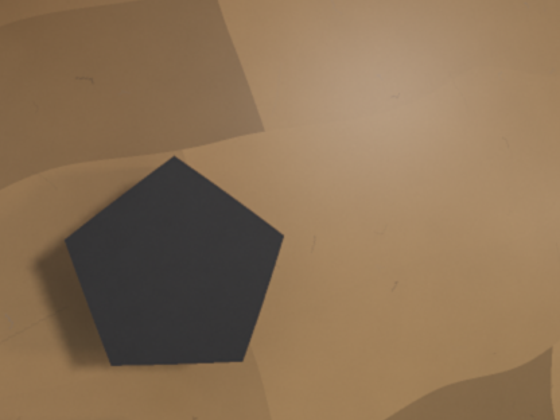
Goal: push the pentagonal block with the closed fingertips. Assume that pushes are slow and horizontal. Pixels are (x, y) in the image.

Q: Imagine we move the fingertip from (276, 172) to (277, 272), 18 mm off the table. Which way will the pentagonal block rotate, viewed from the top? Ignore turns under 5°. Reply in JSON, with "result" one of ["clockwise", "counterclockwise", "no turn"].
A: {"result": "clockwise"}
